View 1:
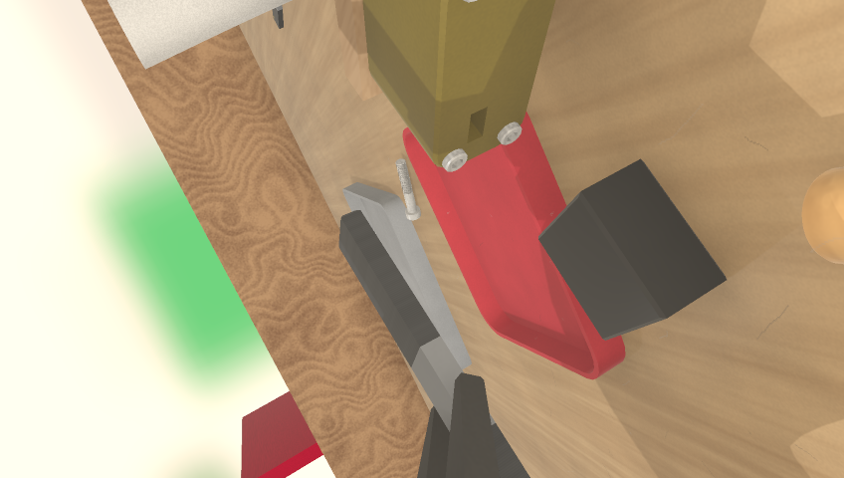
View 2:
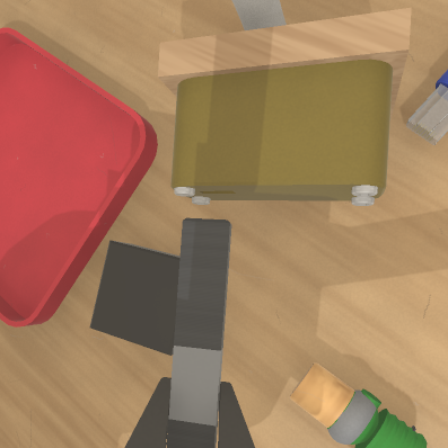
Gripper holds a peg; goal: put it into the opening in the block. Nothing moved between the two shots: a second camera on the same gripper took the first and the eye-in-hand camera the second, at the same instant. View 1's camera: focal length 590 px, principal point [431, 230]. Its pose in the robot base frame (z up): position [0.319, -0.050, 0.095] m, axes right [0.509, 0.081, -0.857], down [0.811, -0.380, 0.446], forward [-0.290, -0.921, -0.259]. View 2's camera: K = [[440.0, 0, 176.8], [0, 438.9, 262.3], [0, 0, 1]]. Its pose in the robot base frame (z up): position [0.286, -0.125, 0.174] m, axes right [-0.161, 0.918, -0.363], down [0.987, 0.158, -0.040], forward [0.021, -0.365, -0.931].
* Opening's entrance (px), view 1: [476, 125]
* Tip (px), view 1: [347, 226]
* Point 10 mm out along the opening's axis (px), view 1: [500, 156]
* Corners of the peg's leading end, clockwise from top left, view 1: [342, 215], [355, 210], [352, 235], [340, 241]
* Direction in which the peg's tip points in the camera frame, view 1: [-0.52, -0.77, 0.37]
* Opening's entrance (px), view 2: [217, 192]
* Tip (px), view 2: [207, 219]
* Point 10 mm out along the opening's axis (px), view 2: [215, 223]
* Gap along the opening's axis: 0.0139 m
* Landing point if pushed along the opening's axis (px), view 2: [211, 158]
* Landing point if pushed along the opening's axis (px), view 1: [316, 173]
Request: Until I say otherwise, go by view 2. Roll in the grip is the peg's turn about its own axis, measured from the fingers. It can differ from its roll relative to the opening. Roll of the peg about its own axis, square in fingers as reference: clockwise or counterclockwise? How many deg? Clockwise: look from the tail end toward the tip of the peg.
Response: Counterclockwise, 9 deg
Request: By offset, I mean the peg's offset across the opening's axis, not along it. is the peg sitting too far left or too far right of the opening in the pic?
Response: too far left
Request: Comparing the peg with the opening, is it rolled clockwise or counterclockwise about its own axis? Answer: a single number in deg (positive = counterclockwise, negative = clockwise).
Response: -9
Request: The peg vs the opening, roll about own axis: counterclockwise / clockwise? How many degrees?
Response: Clockwise, 9 deg
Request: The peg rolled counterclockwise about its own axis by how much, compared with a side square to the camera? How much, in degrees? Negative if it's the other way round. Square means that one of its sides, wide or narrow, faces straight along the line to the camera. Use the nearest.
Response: 9
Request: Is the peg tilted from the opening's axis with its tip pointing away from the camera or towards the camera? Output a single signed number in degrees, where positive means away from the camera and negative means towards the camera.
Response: -1
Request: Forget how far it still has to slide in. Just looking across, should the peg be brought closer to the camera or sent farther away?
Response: farther away
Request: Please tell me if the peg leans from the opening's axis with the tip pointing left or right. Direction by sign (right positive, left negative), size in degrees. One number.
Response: 0
